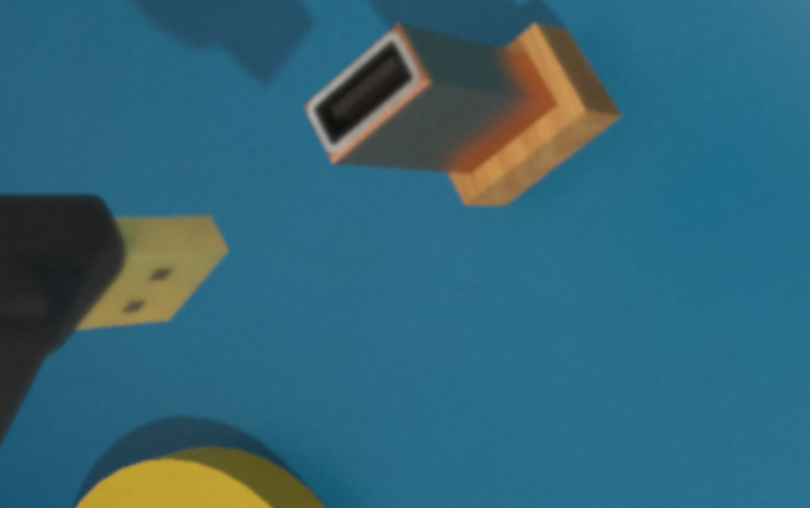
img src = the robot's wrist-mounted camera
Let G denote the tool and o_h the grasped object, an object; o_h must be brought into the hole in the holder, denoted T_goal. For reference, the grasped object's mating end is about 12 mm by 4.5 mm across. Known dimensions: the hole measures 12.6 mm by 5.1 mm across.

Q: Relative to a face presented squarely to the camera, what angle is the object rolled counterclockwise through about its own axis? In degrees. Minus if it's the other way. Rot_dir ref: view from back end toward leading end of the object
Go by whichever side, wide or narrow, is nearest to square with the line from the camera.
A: +34
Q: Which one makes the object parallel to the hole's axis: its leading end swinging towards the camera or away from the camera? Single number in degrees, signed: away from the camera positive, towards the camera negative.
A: +8
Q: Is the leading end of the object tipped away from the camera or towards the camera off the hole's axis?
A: Towards
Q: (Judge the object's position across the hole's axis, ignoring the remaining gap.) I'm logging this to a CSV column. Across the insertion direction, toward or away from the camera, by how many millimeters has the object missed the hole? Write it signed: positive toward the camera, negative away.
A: -10.7
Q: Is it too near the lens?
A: No
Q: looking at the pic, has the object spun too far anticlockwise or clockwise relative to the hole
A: anticlockwise
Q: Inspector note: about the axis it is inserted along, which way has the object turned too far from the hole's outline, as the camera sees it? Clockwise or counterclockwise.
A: counterclockwise
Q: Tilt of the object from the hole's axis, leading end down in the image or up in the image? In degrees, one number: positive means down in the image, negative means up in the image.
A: -2
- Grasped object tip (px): (190, 268)
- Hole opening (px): (362, 93)
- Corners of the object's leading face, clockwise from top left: (212, 214), (230, 250), (169, 321), (152, 285)
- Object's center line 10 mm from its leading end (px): (95, 274)
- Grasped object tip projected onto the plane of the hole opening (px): (273, 265)
